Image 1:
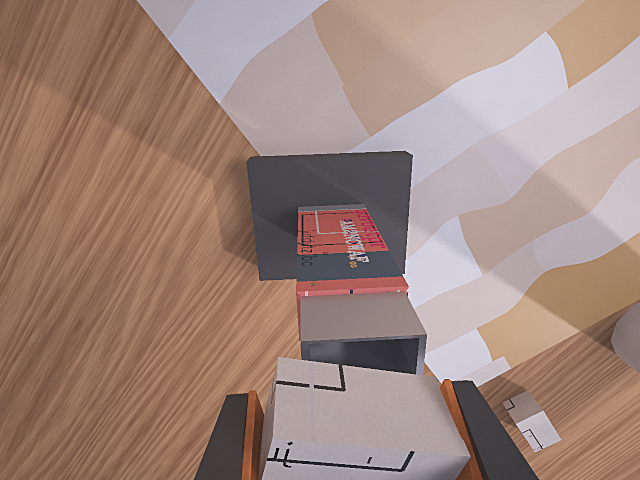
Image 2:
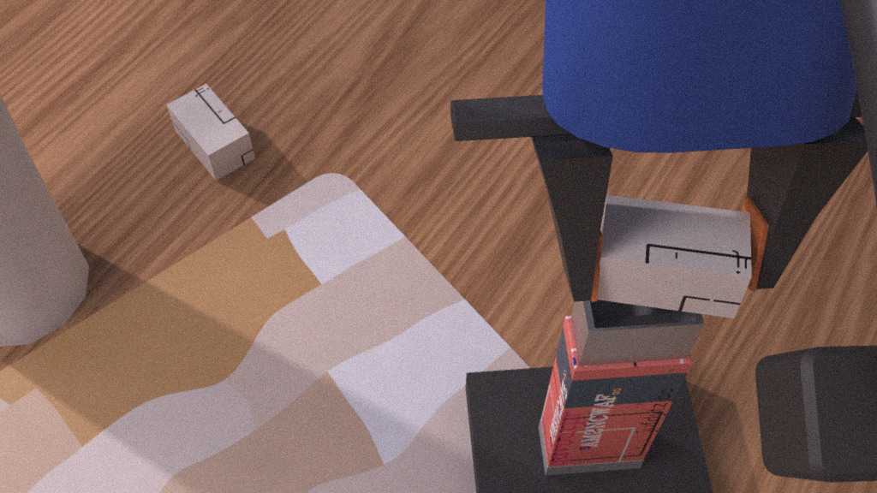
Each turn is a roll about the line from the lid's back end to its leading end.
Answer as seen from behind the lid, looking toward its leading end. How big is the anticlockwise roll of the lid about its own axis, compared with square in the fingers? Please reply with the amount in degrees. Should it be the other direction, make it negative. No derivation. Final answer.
-15
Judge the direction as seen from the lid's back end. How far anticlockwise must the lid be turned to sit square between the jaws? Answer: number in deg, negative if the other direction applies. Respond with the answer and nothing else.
15
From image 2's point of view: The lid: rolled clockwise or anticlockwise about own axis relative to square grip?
clockwise
